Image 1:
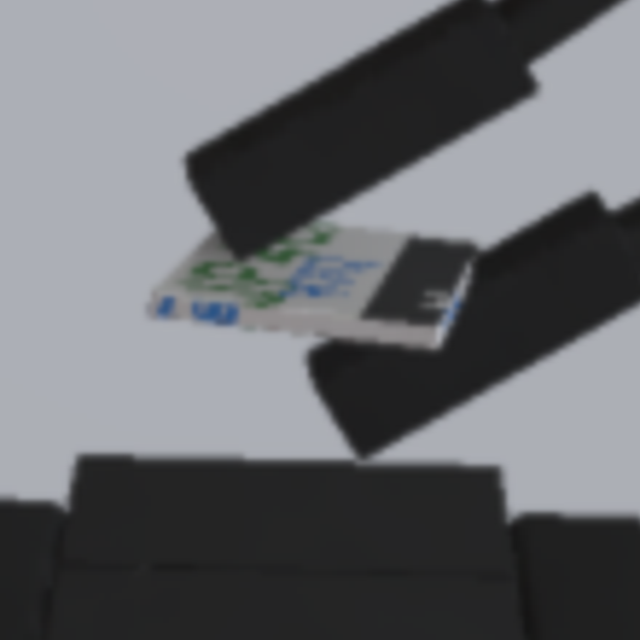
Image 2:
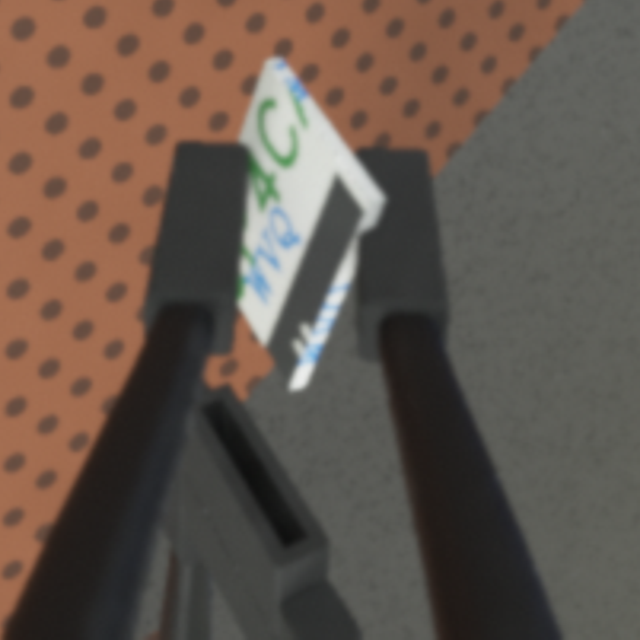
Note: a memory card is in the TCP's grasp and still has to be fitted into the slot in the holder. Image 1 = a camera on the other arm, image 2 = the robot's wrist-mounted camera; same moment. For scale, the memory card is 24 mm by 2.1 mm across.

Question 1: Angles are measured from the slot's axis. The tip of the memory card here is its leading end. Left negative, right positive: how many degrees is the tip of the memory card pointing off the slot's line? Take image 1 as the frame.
-10.0°

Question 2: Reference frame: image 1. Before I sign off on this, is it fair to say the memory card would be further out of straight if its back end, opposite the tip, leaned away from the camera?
Yes

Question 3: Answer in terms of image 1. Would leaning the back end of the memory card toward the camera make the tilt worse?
No
